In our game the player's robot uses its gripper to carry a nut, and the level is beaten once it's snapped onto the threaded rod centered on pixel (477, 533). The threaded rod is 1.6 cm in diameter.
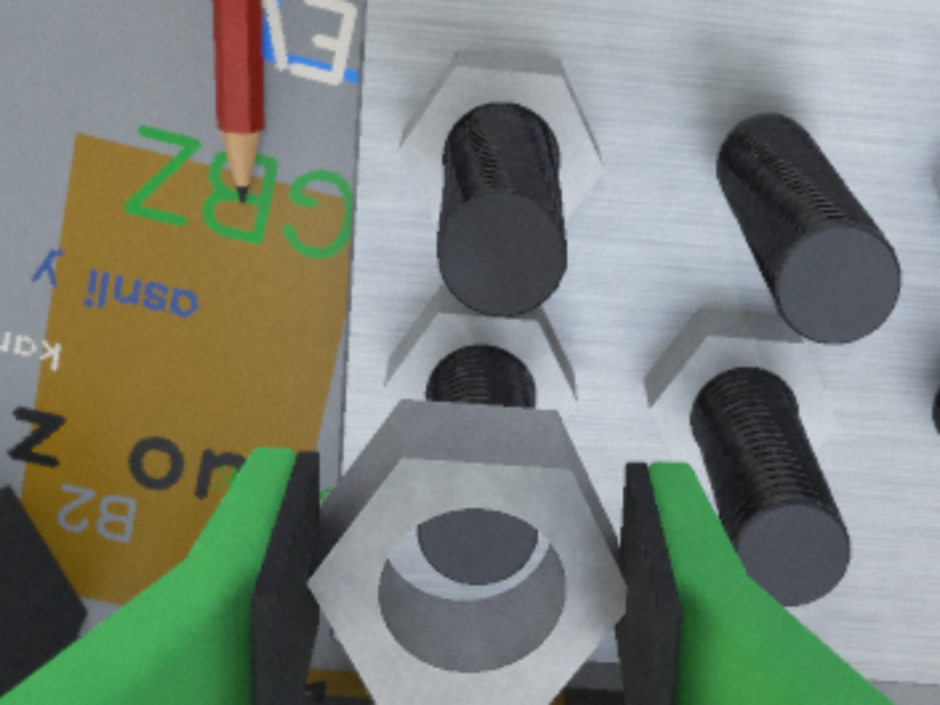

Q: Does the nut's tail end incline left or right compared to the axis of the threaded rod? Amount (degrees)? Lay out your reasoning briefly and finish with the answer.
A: Leading end at (466, 524)
10 mm back along its center line: (471, 573)
If it were straight, that would be at (464, 572)
The difference has a component of 6.4 px right
At about 10.91 px/mm, that's 6.4 / 10.91 = 0.6 mm
Its tail end leans asin(0.6 / 10) = 3° that way, so its leading end points left
Answer: 3 degrees right
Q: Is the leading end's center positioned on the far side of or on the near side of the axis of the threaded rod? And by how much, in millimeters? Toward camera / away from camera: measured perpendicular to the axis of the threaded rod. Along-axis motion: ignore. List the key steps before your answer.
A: Leading end at (466, 524), threaded rod at (477, 533)
Gap along the axis ≈ 44.4 mm
Pushed straight on, it lands at (473, 363)
Its miss has a component of 170.0 px to the near side
Scale that way ≈ 7.39 px/mm
Offset = 170.0 / 7.39 = 23.0 mm
Answer: 23.0 mm to the near side
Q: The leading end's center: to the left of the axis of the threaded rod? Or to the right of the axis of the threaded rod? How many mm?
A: 1.2 mm left
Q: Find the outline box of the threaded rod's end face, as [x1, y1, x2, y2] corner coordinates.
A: [420, 481, 534, 583]
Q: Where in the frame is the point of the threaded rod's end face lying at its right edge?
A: (534, 535)
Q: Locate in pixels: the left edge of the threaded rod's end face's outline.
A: (420, 531)
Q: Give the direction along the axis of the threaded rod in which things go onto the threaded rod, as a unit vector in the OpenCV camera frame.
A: [-0.05, -0.40, 0.92]
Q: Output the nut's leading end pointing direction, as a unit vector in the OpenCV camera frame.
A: [-0.11, -0.41, 0.90]
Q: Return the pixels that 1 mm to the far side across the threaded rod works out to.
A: 7.1
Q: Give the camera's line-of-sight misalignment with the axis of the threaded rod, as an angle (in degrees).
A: 26
